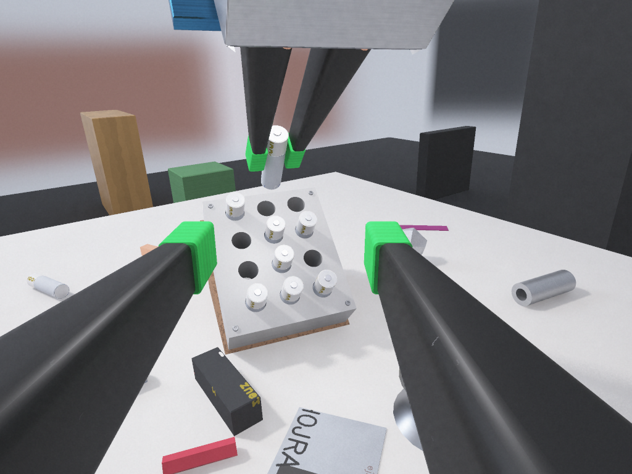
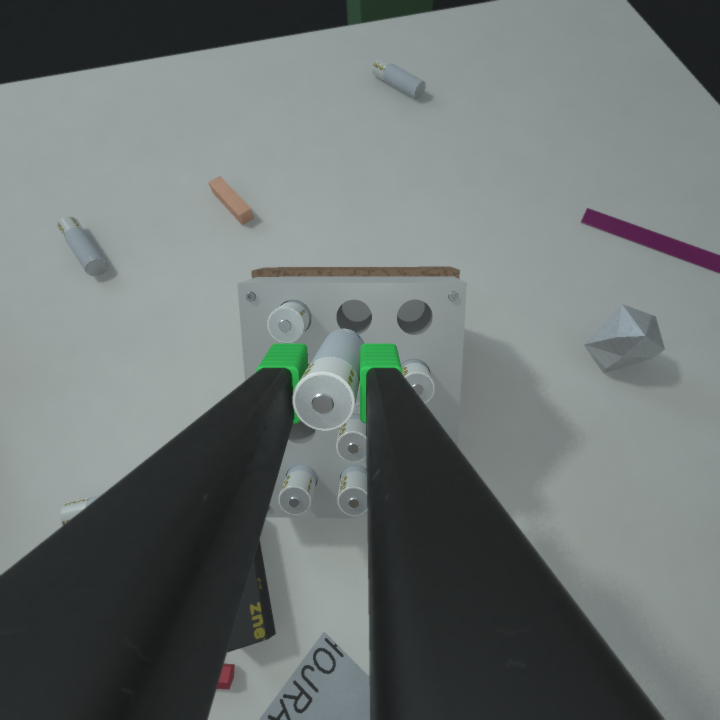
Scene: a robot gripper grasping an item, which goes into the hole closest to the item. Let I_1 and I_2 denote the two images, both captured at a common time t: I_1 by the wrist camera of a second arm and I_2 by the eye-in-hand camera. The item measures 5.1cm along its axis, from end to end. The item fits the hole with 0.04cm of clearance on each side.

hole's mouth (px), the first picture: [266, 208]
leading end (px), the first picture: [270, 181]
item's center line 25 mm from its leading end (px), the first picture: [273, 159]
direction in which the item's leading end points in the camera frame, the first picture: [-0.17, 0.48, 0.86]
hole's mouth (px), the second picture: [354, 317]
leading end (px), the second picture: [344, 349]
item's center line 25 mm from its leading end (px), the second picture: [335, 370]
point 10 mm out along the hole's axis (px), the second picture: [352, 321]
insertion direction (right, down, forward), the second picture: [0.03, -0.26, 0.96]
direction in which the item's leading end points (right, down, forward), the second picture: [0.05, -0.26, 0.96]
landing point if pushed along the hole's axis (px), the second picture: [351, 326]
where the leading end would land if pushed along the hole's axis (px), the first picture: [265, 212]

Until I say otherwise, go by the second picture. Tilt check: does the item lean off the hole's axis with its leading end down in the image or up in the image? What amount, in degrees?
0°

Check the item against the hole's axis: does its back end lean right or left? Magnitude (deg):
1° left

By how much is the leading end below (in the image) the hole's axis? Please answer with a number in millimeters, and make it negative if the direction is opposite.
3.7
